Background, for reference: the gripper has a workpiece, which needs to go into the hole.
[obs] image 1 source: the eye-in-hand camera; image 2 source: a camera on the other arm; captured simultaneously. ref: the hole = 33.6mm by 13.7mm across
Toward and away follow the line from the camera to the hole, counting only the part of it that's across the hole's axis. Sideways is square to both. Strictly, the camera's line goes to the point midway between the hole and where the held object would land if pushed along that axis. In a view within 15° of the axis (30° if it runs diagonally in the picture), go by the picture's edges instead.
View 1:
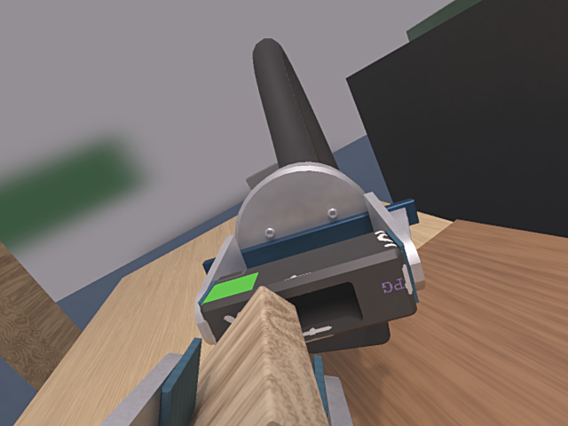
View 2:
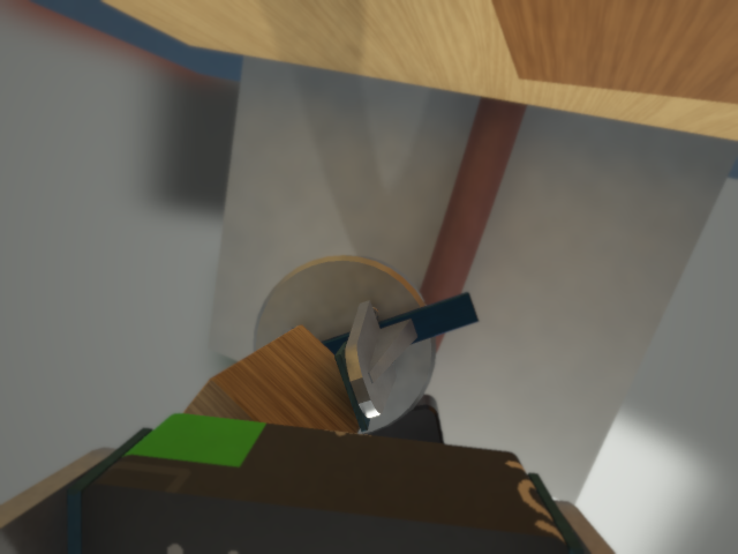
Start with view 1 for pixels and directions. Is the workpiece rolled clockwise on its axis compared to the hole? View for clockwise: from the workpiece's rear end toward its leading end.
no
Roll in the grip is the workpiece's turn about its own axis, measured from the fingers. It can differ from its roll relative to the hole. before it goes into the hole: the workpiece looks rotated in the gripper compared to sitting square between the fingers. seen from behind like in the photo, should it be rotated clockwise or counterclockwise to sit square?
counterclockwise
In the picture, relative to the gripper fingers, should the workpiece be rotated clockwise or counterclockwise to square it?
It should be rotated counterclockwise.
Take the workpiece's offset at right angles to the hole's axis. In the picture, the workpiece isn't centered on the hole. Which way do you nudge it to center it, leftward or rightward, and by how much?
Rightward, 15.5 mm
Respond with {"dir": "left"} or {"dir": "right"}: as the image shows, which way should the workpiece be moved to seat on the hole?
{"dir": "right"}
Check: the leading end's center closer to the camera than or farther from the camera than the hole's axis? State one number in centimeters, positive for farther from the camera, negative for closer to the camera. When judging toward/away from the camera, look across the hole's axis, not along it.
0.77
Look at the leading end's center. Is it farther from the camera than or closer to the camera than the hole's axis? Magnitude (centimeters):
farther, 0.77 cm
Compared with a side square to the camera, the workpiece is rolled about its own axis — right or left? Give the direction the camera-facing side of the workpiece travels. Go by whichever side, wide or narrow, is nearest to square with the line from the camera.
right
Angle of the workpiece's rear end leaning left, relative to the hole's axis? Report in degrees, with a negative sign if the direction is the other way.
-10.0
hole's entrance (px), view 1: [303, 315]
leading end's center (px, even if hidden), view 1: [245, 339]
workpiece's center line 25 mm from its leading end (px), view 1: [242, 412]
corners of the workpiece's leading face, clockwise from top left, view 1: [261, 286], [294, 307], [230, 389], [196, 371]
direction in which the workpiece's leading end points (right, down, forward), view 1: [-0.14, -0.18, 0.97]
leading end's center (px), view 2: [251, 452]
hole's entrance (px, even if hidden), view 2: [333, 476]
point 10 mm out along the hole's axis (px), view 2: [340, 445]
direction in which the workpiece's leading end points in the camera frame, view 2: [-0.21, 0.14, -0.97]
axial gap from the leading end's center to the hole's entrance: 0.51 cm
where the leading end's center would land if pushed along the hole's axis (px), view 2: [241, 468]
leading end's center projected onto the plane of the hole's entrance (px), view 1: [249, 328]
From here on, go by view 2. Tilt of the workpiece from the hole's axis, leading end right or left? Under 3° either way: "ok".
left
